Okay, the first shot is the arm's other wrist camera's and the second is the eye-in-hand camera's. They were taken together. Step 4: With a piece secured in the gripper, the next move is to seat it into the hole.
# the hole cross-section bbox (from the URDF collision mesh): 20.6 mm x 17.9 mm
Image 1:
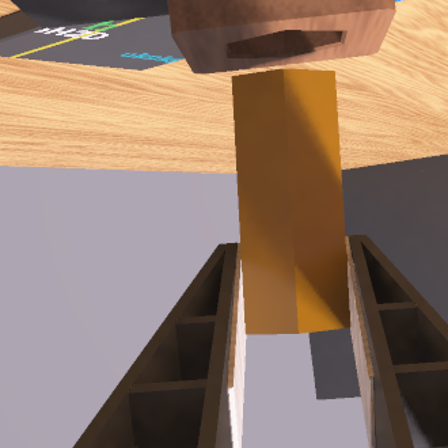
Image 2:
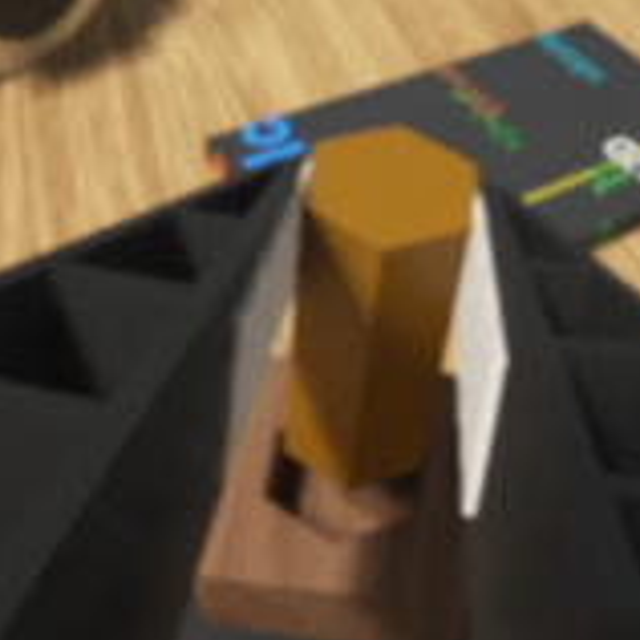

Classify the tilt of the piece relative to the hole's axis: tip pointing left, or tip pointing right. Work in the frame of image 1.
right

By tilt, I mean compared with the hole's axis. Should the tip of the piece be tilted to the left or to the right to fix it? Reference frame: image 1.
The tip should be tilted to the left.

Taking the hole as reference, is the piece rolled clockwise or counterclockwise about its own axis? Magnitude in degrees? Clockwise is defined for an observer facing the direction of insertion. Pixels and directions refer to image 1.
0°

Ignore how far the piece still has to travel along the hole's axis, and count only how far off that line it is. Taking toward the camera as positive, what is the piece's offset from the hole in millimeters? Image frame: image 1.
-2.8 mm

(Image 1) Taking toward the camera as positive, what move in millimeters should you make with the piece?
2.8 mm
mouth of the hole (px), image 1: x=285, y=44
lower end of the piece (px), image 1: x=283, y=78
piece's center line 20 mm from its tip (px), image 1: x=291, y=204
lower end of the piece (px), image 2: x=356, y=429
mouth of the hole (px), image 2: x=345, y=469
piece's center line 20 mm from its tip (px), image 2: x=371, y=320
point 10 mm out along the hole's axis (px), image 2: x=346, y=421
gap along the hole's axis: 0.48 cm
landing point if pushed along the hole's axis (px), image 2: x=355, y=452
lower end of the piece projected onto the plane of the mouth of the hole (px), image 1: x=280, y=49
